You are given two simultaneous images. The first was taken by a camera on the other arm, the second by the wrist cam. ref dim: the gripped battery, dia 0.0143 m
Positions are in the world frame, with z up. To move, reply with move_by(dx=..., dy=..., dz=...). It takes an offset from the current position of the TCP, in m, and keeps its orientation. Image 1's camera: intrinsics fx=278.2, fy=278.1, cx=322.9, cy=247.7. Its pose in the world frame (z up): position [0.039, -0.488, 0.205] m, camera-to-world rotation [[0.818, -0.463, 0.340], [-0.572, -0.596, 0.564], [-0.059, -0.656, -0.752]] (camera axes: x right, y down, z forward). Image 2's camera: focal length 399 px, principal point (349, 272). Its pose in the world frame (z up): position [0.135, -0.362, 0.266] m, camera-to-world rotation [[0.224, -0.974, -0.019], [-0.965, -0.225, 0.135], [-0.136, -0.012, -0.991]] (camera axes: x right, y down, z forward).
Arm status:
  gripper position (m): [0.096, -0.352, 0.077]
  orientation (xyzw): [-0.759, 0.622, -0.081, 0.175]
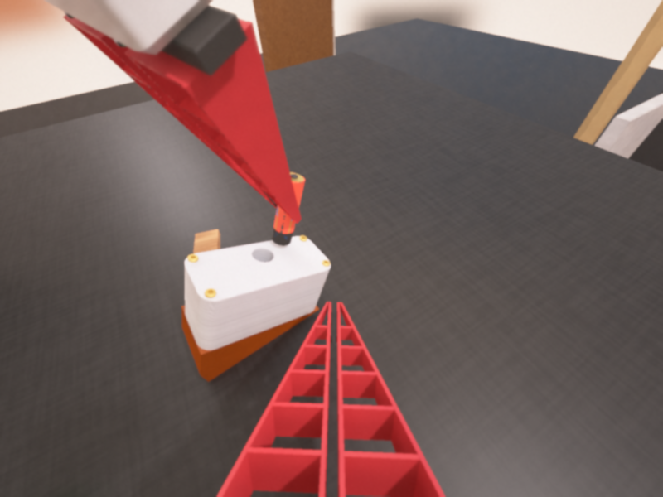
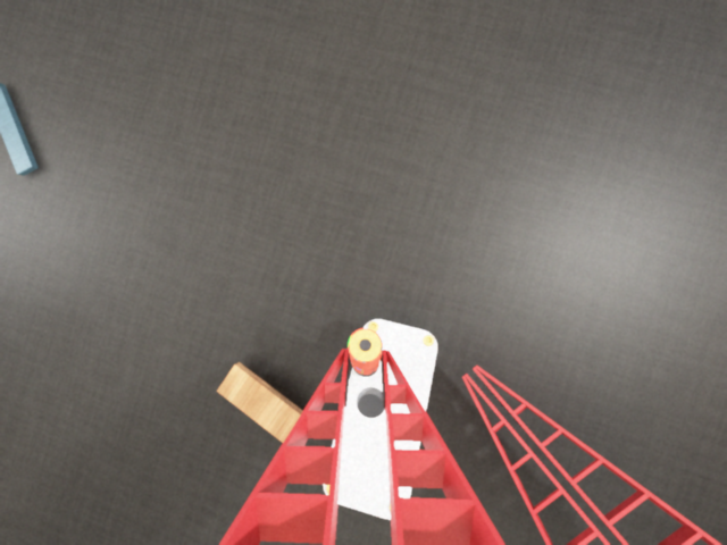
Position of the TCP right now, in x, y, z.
[0.096, -0.352, 0.077]
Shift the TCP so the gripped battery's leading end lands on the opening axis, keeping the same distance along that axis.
move_by(dx=-0.016, dy=-0.007, dz=0.007)
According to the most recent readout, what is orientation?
[-0.759, 0.622, -0.081, 0.175]
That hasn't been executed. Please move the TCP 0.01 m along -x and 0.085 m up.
move_by(dx=-0.010, dy=0.000, dz=0.085)
